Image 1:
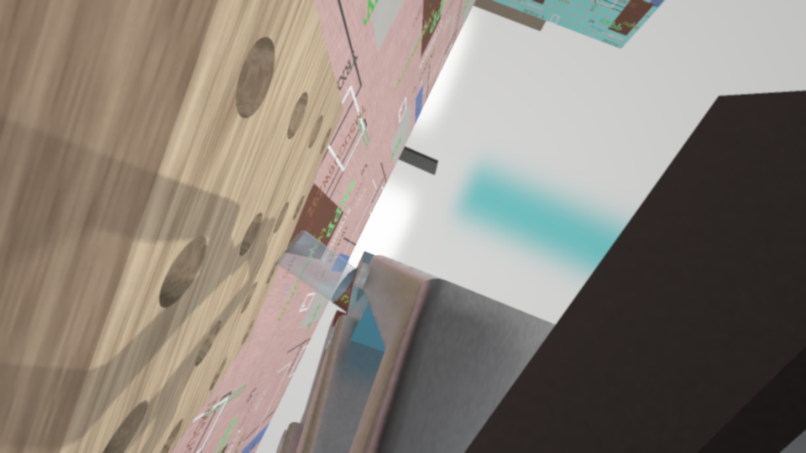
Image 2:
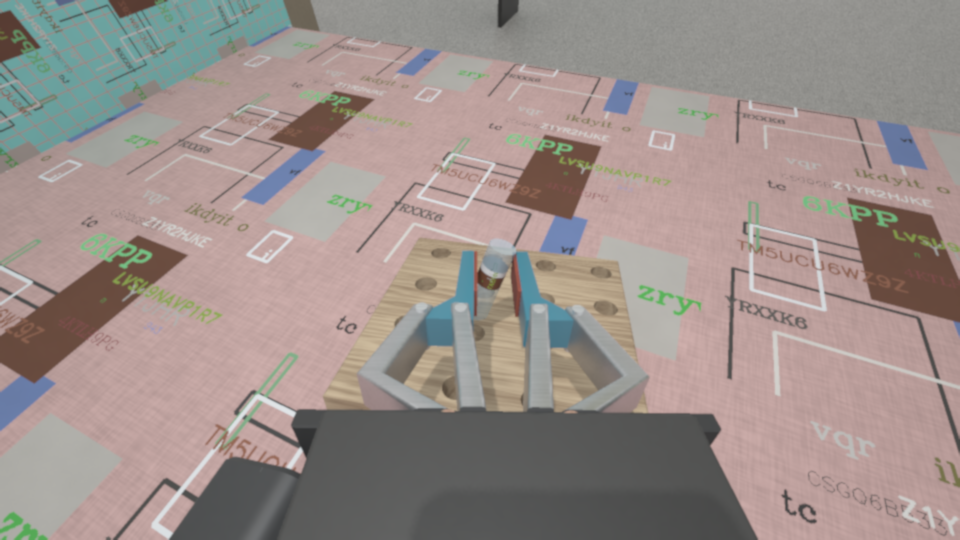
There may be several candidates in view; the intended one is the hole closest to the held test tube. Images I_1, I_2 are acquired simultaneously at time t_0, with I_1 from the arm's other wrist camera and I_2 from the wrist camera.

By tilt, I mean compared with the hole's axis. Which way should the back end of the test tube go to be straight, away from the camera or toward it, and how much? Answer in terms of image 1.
Toward the camera, 7 degrees.
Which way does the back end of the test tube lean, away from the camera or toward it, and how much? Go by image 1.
Away from the camera, 7 degrees.
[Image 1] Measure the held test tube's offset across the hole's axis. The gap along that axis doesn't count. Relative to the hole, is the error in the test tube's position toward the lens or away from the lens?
Away from the lens
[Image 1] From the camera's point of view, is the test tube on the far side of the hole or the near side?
The far side
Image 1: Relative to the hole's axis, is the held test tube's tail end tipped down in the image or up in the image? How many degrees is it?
15° down
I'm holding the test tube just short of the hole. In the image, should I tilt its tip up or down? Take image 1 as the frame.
Down
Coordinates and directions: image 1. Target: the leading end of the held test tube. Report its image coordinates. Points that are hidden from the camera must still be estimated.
(289, 245)
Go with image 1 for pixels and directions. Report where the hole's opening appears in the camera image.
(251, 234)
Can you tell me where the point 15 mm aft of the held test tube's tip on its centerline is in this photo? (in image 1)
(327, 273)
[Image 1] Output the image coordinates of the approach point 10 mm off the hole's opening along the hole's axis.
(284, 246)
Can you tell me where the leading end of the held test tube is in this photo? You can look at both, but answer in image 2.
(475, 312)
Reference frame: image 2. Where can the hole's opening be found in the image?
(472, 332)
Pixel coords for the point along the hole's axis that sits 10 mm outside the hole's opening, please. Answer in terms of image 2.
(472, 318)
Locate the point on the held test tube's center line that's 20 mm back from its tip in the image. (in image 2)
(487, 283)
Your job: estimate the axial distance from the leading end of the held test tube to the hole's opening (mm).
11
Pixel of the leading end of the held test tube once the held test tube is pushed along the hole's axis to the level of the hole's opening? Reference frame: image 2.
(474, 326)
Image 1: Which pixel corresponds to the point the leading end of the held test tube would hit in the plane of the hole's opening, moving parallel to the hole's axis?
(256, 232)
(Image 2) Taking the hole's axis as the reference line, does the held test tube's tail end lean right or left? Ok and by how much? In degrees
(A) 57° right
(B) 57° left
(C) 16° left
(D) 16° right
D
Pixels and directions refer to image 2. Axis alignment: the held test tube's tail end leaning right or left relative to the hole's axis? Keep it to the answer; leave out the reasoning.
Right
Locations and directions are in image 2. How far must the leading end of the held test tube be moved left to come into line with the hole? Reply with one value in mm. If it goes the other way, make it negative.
+1
